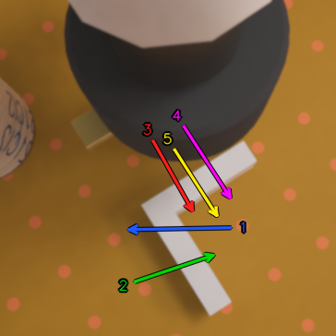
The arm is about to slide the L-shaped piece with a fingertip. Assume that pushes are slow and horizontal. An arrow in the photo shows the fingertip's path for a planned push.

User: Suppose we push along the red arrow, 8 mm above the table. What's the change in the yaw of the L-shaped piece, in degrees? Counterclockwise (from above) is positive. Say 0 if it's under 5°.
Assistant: 0
